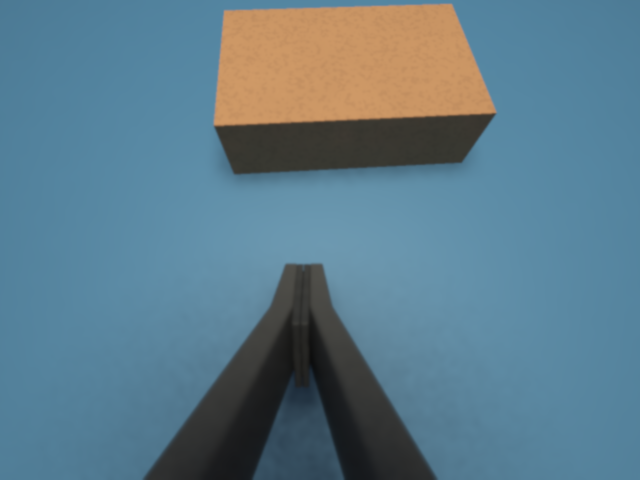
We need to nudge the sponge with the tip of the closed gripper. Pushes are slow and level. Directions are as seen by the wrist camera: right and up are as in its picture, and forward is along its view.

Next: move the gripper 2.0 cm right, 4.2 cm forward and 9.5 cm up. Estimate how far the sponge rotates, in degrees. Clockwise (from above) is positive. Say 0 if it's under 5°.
0
